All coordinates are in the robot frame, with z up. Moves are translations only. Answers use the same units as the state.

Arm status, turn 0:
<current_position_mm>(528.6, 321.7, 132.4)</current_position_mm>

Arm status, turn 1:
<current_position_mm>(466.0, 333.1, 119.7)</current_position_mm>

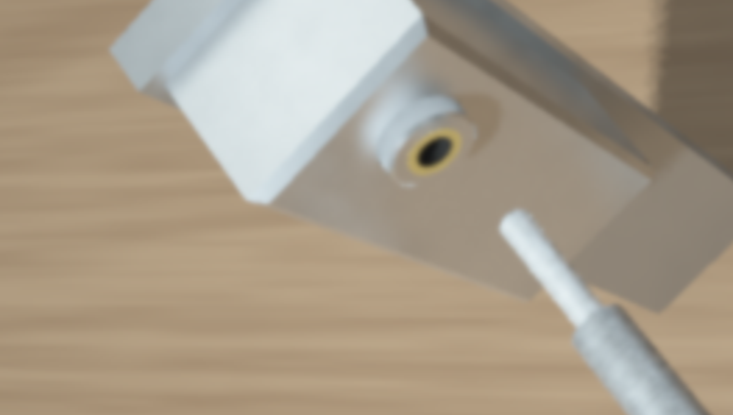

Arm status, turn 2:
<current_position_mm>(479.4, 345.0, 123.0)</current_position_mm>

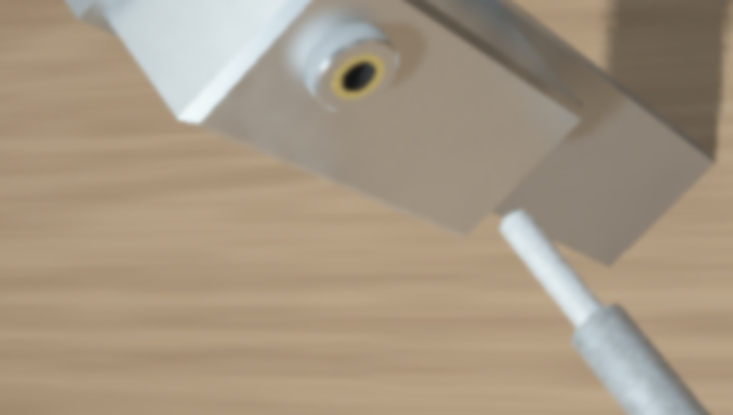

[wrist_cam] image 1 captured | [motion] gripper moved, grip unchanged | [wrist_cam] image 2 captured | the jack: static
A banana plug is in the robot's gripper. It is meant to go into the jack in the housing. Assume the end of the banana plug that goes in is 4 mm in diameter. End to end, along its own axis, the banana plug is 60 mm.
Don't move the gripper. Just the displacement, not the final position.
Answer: (0.0, 0.0, 0.0)
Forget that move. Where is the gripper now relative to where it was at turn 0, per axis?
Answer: (-49.2, 23.3, -9.4)
